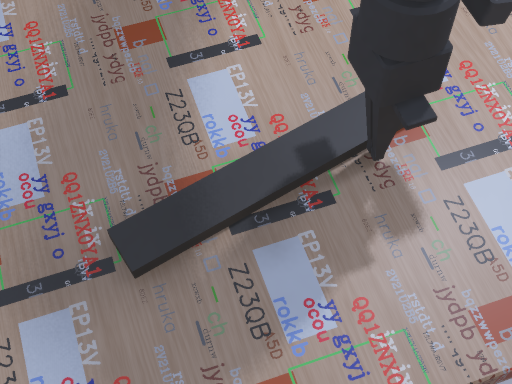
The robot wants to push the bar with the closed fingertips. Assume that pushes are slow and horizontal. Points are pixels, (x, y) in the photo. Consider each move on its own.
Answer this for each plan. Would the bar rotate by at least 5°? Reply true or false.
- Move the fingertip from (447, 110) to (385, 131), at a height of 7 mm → false
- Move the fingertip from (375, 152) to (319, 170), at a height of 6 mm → false
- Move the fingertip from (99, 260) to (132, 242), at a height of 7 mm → false
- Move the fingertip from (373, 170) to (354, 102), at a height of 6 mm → true
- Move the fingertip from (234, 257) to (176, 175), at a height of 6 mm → true
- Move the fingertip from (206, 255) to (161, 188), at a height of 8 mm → true
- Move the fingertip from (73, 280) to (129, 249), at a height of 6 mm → false
